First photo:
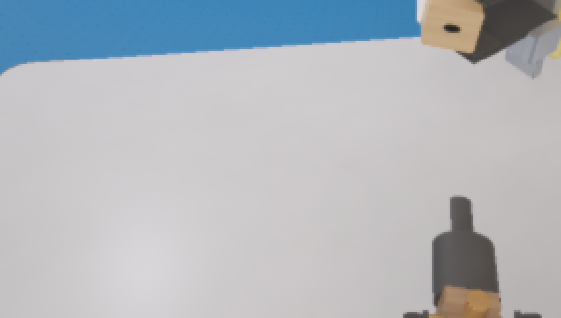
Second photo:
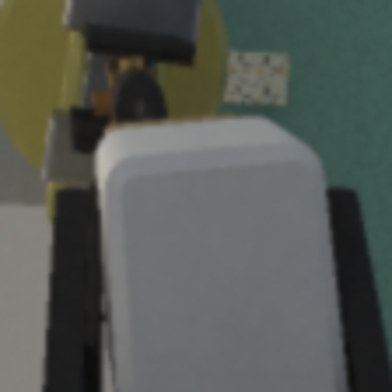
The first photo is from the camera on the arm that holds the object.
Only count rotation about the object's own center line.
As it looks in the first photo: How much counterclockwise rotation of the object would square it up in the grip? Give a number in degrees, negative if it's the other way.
12

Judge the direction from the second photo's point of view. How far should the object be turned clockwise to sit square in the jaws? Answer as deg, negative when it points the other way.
12
